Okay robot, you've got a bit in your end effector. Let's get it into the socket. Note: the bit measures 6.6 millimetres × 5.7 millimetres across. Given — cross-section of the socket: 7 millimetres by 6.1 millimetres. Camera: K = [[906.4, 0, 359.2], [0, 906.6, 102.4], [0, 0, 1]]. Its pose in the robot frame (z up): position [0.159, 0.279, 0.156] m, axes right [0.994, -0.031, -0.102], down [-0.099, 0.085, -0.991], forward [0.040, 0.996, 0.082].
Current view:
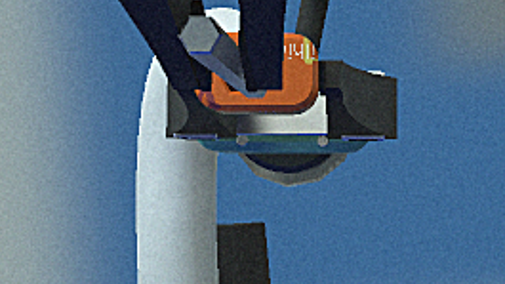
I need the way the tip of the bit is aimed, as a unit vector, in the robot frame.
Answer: [0.03, 1.00, 0.00]
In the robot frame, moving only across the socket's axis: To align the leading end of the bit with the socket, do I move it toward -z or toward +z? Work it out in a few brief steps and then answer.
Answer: Move to the right ≈ -8.3 mm, along [0.99, 0.00, -0.10]
Move toward the bottom of the picture ≈ -5.4 mm, along [-0.10, 0.00, -0.99]
z: -8.3 × -0.1 + -5.4 × -0.99 = 6.2 mm
Final answer: +z
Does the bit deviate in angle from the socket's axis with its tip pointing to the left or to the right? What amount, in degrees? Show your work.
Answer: Tip at (255, 86)
50 mm back along its center line: (223, 56)
If it were straight, that would be at (232, 57)
The difference has a component of 8.3 px to the left
At about 5.74 px/mm, that's 8.3 / 5.74 = 1.4 mm
Its tail end leans asin(1.4 / 50) = 2° that way, so its tip points to the right
Final answer: Right, 2 degrees
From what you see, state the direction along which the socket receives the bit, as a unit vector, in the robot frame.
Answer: [0.00, 1.00, 0.00]
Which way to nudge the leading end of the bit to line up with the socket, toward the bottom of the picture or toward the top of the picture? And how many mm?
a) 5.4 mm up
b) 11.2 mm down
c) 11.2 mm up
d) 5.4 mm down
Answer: a
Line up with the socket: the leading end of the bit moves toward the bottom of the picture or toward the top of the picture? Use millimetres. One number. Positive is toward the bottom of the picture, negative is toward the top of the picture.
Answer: -5.4
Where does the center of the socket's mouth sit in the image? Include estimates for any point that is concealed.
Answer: (236, 80)
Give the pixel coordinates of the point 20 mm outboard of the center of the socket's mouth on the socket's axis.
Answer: (228, 71)
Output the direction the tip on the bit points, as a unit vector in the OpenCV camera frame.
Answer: [0.00, 0.08, 1.00]
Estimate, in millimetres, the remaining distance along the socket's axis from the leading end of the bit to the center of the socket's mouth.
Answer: Unclear from nearly end-on: probably 15 to 41 mm. A side view would help.
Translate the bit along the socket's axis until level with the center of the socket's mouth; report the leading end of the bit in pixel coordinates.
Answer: (267, 100)
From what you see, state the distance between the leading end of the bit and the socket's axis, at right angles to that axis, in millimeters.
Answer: 9.9 mm
